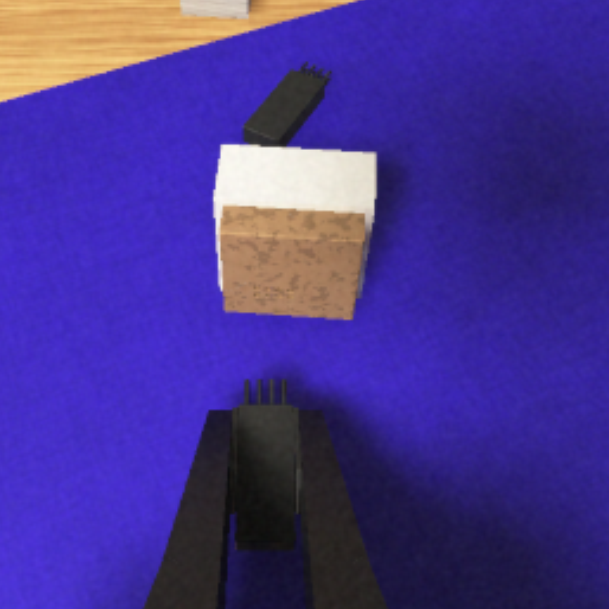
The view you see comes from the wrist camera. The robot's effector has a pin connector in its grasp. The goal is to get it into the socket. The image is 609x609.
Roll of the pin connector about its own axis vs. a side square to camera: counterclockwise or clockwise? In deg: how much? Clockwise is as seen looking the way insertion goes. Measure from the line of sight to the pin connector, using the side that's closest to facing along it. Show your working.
Across its tip, its midline runs from (245, 382) to (285, 382)
Square to the camera, that would run from (245, 382) to (285, 382)
So it's rolled about 0°
Answer: 0°
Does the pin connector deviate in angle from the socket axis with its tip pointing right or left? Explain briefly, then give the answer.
Tip at (265, 382)
30 mm back along its center line: (265, 526)
If it were straight, that would be at (252, 523)
The difference has a component of 12.8 px right
At about 5.31 px/mm, that's 12.8 / 5.31 = 2.4 mm
Its rear end leans asin(2.4 / 30) = 5° that way, so its tip points left
Answer: Left
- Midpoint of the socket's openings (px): (273, 292)
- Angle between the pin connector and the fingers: 32°
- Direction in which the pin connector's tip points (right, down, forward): [0.00, -0.81, 0.58]
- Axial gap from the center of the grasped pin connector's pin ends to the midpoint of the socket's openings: 23.0 mm
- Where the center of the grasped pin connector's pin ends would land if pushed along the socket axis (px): (273, 292)
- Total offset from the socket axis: 0.0 mm
